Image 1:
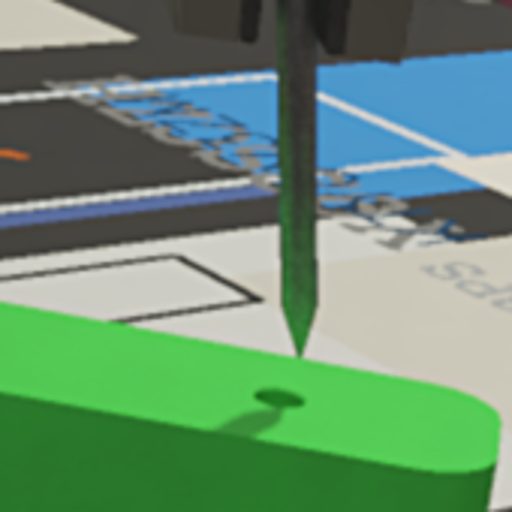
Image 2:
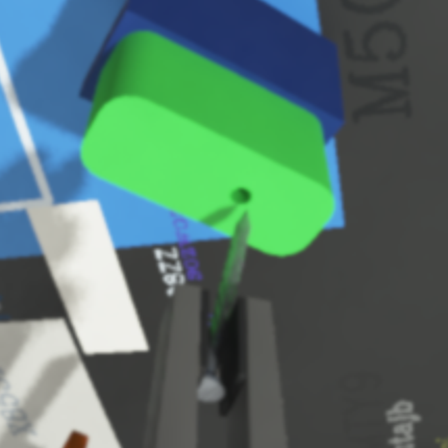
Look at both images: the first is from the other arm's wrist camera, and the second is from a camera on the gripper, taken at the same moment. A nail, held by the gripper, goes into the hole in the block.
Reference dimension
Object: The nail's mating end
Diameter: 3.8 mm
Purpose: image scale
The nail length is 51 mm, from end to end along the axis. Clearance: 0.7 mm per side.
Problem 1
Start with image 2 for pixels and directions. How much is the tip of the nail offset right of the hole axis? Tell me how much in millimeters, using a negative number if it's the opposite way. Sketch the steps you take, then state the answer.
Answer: Tip at (247, 210), hole at (240, 196)
Gap along the axis ≈ 4.4 mm
Pushed straight in, it lands at (246, 198)
Its miss has a component of 5.7 px right
Scale that way ≈ 4.16 px/mm
Offset = 5.7 / 4.16 = 1.4 mm
Answer: +1.4
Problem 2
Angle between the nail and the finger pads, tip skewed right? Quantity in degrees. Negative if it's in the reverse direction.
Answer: +9
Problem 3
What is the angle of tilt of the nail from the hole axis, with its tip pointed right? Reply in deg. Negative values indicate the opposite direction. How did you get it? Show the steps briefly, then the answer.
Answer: Tip at (247, 210)
50 mm back along its center line: (204, 384)
If it were straight, that would be at (251, 376)
The difference has a component of 47.9 px left
At about 5.21 px/mm, that's 47.9 / 5.21 = 9.2 mm
Its rear end leans asin(9.2 / 50) = 11° that way, so its tip points right
Answer: +11
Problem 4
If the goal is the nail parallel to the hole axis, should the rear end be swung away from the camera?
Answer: No
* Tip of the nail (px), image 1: (300, 357)
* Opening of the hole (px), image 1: (279, 397)
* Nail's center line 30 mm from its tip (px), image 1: (296, 59)
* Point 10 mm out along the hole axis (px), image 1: (291, 300)
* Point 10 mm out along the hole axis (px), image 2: (241, 223)
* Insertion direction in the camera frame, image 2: [0.00, -0.66, 0.75]
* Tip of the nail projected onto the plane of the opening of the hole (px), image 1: (294, 399)
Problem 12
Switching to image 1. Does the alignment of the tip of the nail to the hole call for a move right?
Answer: No
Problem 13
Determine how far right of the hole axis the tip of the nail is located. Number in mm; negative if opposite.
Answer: +1.5
